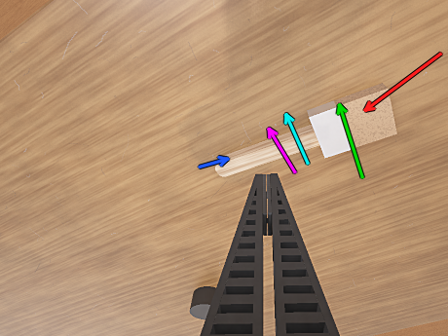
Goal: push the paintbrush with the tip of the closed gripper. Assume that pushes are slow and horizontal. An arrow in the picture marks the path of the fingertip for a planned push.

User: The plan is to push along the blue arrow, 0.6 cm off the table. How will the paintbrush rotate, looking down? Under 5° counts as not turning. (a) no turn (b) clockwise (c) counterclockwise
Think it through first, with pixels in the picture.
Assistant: The push goes from (199, 166) to (227, 158).
In the picture, it goes mostly right.
The center of mass is at (317, 134).
The push's line passes through the center of mass.
Pushing right, through the center of mass, slides it with almost no turn.
Answer: a
